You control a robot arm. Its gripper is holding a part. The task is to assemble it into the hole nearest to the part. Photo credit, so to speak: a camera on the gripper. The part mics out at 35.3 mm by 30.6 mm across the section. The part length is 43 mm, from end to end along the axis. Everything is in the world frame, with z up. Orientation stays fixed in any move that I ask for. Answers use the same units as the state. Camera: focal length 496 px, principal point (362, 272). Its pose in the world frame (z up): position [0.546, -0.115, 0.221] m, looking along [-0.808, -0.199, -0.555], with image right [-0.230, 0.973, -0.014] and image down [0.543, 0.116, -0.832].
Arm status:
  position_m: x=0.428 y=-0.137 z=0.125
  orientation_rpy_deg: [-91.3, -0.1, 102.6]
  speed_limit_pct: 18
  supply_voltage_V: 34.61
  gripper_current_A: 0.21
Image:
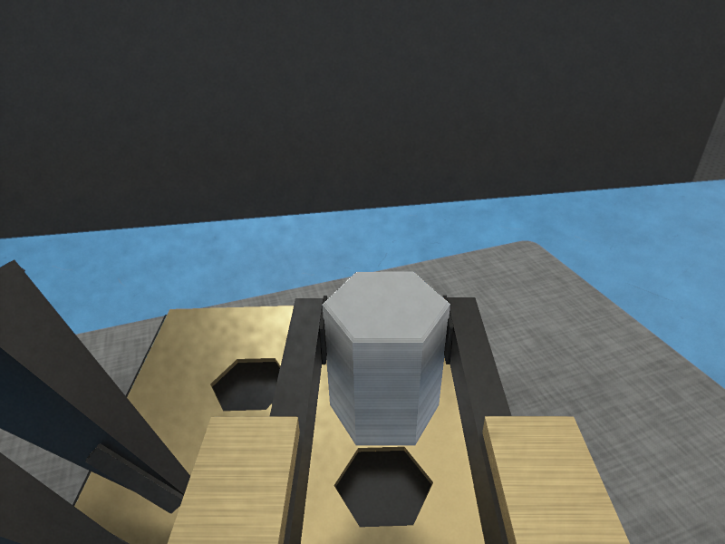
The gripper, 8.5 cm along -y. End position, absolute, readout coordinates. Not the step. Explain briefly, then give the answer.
Now at x=0.428 y=-0.137 z=0.125
Move by x=0.000 y=-0.085 z=0.000
x: 0.428 + 0.000 = 0.428
y: -0.137 - 0.085 = -0.222
z: 0.125 + 0.000 = 0.125
Answer: x=0.428 y=-0.222 z=0.125
